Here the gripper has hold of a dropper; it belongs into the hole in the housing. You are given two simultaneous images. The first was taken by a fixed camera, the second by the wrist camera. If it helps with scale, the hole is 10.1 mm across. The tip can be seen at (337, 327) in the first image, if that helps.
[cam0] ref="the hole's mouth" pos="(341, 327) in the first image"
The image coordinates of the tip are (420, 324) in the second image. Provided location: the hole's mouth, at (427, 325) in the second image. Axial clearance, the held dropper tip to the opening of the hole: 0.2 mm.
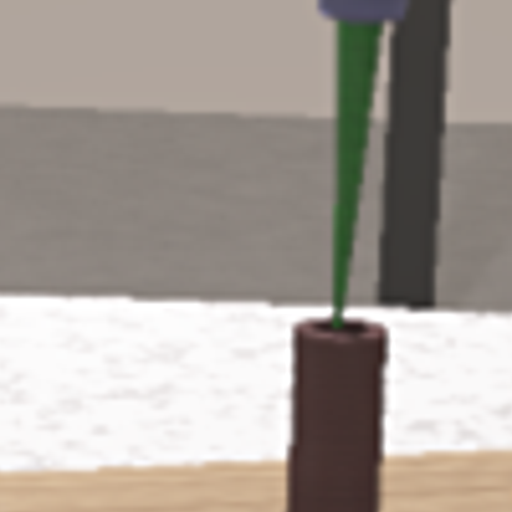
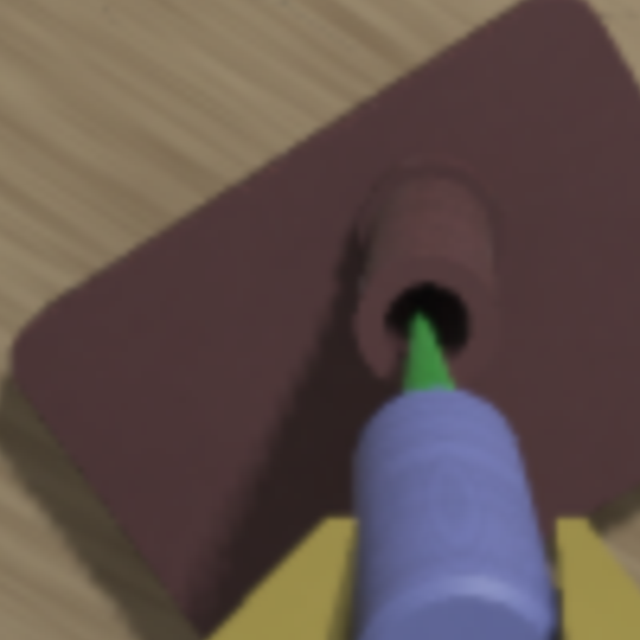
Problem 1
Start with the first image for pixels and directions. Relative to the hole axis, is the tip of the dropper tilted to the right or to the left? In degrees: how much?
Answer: left, 2 degrees
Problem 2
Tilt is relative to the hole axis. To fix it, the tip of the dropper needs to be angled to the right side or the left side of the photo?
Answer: It needs to be angled to the right side.
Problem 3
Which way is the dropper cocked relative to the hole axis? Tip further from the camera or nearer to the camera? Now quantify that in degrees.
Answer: nearer, 2 degrees
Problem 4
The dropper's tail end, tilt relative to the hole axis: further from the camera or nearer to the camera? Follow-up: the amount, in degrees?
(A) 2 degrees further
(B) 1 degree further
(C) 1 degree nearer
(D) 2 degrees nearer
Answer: A
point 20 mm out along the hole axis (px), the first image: (346, 210)
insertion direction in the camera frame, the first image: [-0.03, 0.92, 0.40]
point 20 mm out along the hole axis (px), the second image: (426, 371)
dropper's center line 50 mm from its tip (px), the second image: (436, 459)
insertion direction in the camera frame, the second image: [0.00, -0.34, 0.94]
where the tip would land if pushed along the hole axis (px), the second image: (420, 324)
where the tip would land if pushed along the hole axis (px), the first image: (337, 328)
